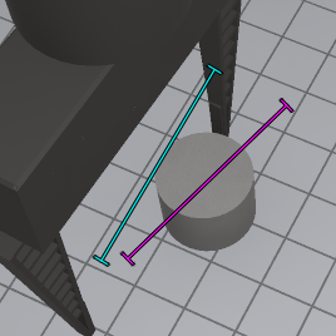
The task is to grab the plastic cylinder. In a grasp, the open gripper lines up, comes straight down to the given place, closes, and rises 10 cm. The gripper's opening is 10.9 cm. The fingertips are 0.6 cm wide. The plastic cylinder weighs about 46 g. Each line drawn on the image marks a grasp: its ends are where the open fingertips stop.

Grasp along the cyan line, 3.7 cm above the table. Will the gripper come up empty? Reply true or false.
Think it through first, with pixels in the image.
Open fingertips: (101, 260) and (214, 69)
Way in: clear.
Between the pads: nothing. They close 0.4 cm short of it.
Answer: true
